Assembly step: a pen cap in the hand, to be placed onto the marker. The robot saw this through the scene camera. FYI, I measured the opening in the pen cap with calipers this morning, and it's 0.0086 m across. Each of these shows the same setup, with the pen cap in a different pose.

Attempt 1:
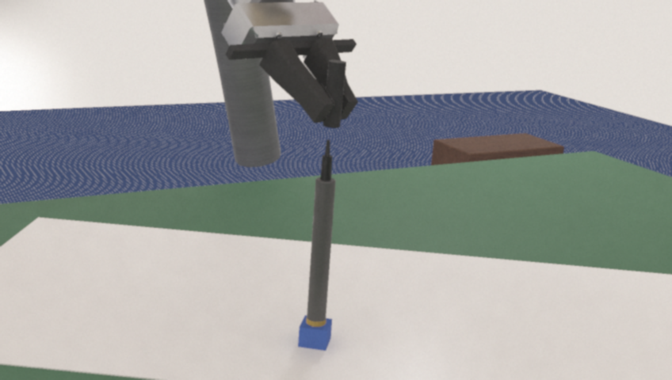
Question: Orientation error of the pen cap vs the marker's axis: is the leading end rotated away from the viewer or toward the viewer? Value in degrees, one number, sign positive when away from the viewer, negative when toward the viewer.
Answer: 0

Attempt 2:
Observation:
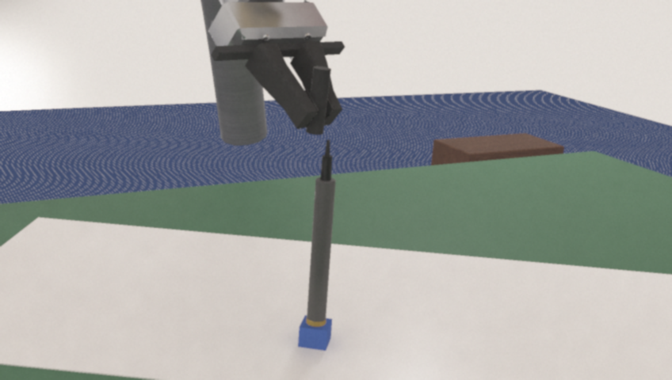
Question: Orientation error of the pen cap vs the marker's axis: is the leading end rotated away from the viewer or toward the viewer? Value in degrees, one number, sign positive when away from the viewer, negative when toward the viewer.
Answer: 1

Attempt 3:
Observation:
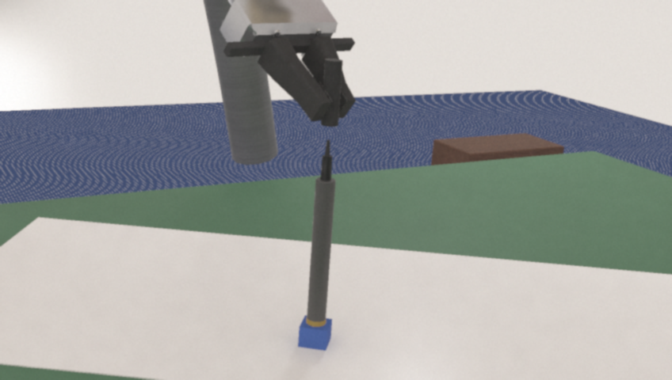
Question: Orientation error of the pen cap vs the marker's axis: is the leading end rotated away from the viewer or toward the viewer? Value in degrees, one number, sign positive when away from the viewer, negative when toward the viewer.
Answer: 0

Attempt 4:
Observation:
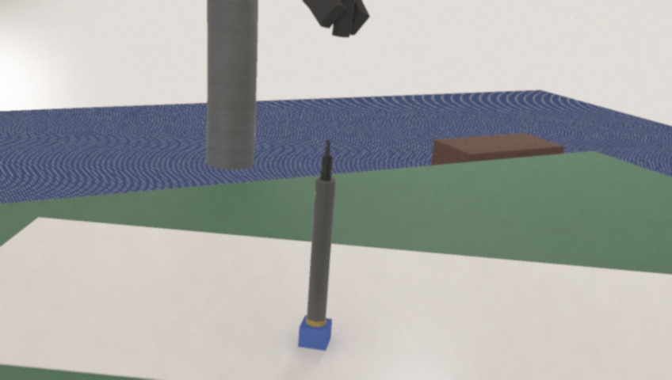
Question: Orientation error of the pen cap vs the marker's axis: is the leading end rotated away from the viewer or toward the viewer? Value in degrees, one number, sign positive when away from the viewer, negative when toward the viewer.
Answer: -1

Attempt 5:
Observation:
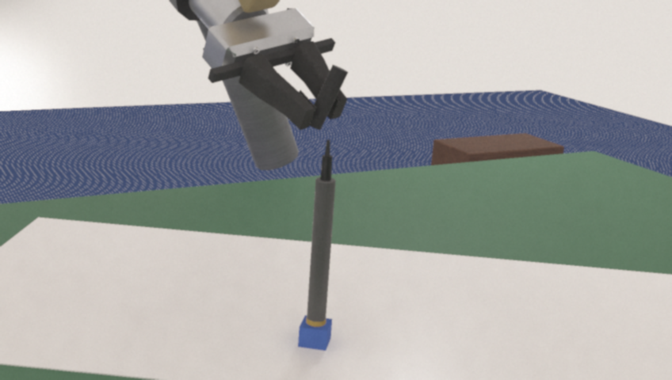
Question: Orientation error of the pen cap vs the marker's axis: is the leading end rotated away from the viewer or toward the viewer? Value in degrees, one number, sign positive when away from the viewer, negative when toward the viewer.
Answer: -3

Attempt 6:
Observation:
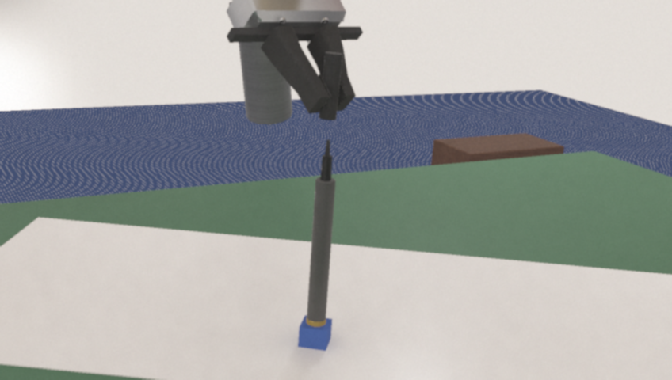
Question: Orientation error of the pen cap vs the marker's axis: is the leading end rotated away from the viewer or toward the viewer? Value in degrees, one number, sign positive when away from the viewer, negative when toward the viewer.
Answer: -2

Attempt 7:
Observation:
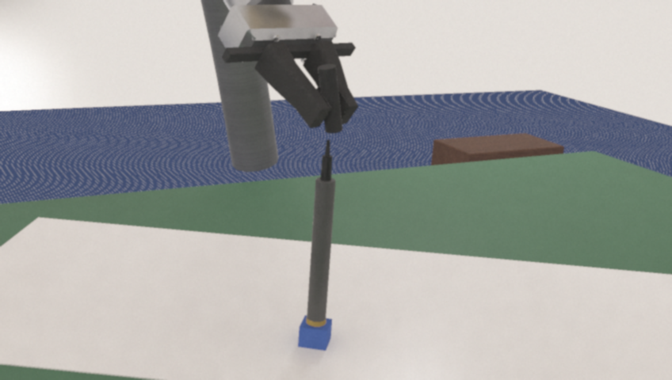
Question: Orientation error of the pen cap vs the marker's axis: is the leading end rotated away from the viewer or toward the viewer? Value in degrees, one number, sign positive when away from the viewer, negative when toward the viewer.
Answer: 8

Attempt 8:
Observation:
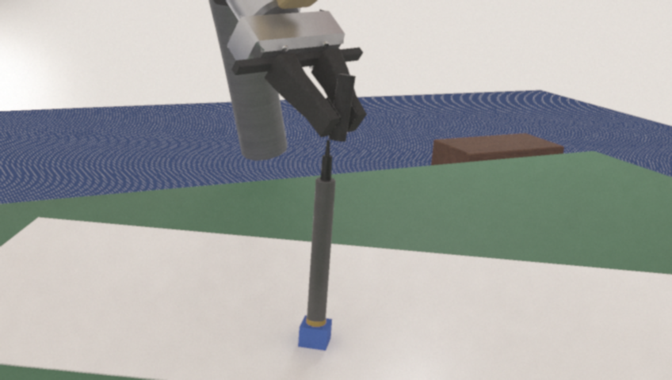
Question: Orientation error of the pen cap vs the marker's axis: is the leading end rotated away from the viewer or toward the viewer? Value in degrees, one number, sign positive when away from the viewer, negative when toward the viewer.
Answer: -6
